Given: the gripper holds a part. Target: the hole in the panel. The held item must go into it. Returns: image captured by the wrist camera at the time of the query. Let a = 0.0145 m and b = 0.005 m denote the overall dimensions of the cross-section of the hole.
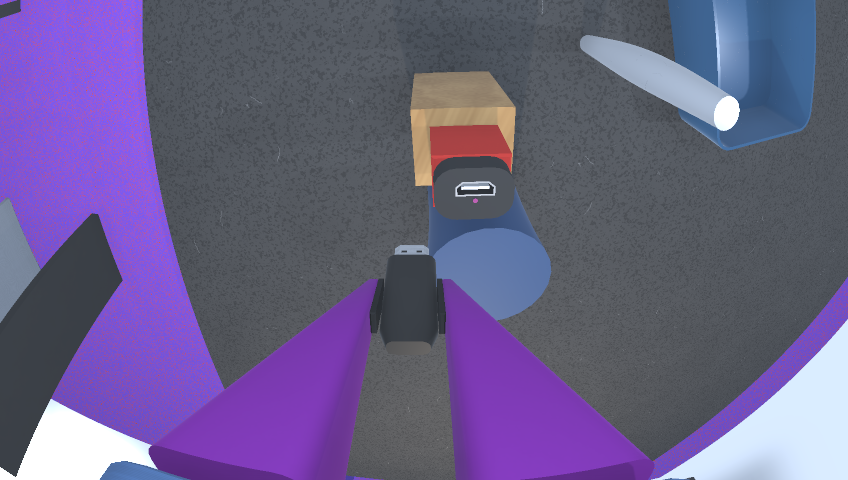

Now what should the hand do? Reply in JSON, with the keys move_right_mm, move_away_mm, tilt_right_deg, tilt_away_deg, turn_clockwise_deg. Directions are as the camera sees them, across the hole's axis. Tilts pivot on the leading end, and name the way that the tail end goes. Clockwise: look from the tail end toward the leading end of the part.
{"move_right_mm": 27.5, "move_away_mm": -22.9, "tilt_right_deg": 0, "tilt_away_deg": 0, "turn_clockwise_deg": -3}
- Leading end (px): (412, 249)
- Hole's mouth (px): (475, 188)
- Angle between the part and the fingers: 19°
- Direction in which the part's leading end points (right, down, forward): [0.00, -0.61, 0.79]
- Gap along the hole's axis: 6.4 mm
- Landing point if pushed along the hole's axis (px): (412, 239)
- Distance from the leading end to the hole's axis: 35.8 mm
